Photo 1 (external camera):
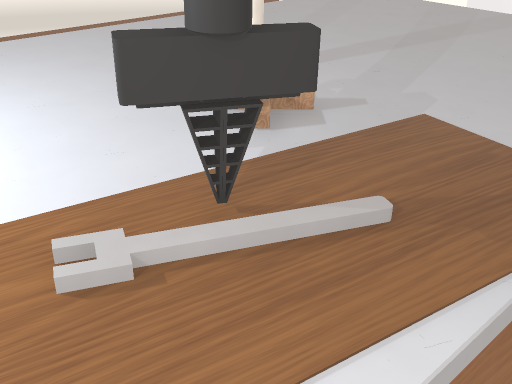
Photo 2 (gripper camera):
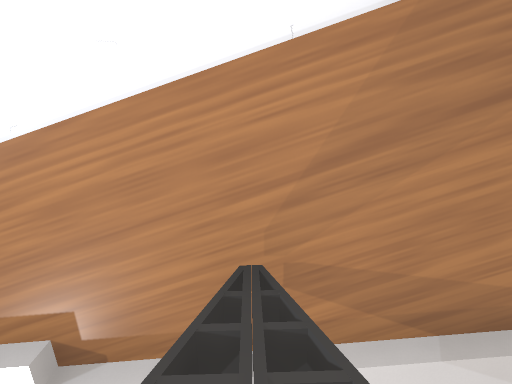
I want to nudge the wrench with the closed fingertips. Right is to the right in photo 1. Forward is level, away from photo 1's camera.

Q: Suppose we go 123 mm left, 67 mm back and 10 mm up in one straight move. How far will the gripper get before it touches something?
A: All the way
